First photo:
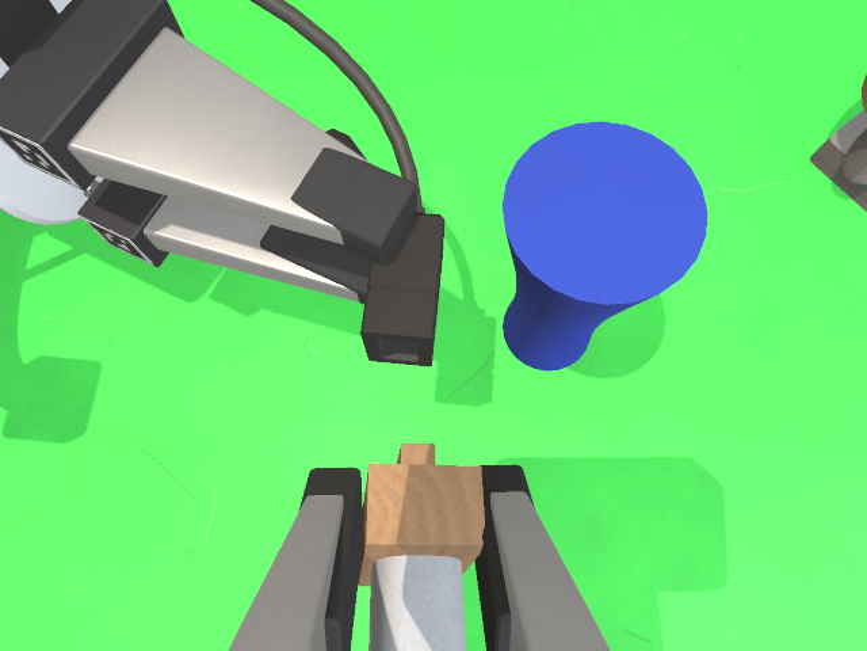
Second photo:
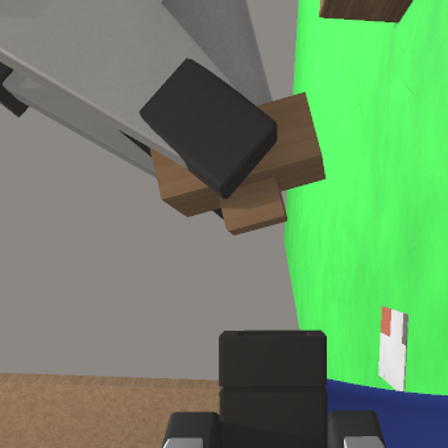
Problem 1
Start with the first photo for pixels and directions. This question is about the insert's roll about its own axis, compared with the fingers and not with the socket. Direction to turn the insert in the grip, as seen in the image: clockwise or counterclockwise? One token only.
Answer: counterclockwise
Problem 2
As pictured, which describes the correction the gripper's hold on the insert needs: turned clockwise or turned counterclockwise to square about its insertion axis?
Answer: It needs to be turned counterclockwise.
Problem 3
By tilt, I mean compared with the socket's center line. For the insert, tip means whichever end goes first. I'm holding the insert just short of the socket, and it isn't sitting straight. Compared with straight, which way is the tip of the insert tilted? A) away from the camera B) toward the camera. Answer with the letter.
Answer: A
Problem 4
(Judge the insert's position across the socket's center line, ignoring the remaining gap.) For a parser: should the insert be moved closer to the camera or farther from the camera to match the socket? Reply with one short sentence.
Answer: It should be moved farther from the camera.
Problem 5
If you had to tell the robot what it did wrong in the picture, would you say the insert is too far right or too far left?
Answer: I'd say it's too far right.
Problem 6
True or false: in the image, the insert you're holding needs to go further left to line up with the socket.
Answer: True
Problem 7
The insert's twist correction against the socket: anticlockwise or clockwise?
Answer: The twist correction is anticlockwise.
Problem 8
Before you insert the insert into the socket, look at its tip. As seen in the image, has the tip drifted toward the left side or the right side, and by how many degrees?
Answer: The left side, 6 degrees
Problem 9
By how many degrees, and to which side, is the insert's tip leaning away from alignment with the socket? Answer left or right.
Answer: 6 degrees, left
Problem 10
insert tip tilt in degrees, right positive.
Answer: -6
